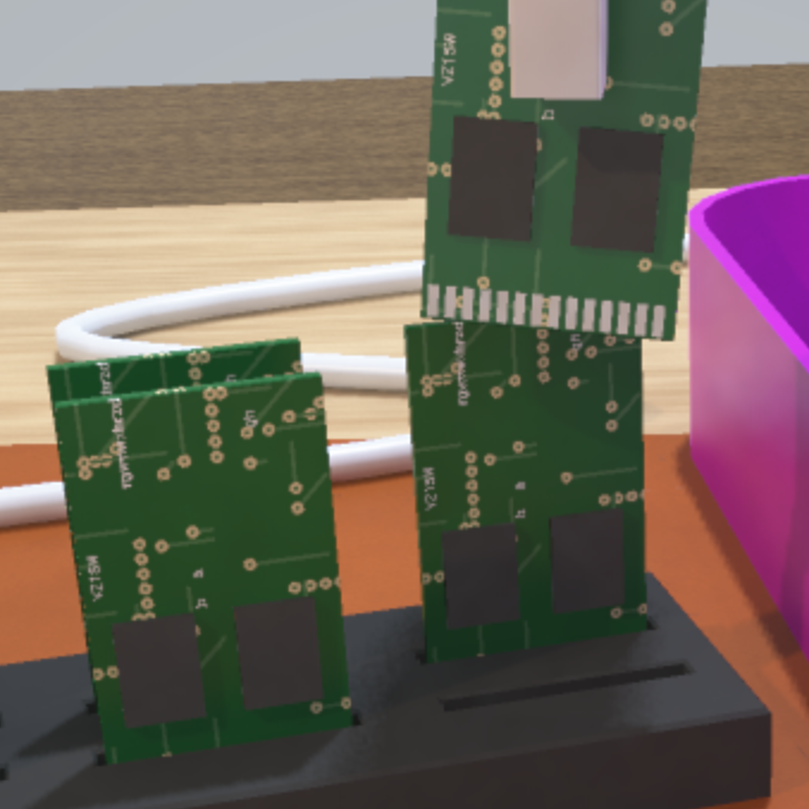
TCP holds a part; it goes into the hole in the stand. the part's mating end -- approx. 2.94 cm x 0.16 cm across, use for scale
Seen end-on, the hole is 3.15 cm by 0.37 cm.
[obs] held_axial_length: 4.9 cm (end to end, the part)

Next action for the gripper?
Tilt the part's back end 6° to the left and 5° nearer to the camera, pivoting on its tip. Roll it 21° anticlockwise, as seen from its back end. Move the part 0.9 mm to the right and 1.7 mm nearer to the camera. Then slide it straight in.
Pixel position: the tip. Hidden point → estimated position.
x=547, y=328
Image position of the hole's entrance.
x=567, y=684
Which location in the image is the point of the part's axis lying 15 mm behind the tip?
x=557, y=196
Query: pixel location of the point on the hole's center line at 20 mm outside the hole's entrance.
x=562, y=534
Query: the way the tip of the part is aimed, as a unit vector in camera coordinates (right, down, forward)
[-0.07, 0.93, 0.37]
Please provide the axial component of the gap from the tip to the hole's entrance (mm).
44.8 mm
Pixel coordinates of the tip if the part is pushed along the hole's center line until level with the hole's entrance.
x=560, y=679
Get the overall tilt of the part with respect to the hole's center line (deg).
8°
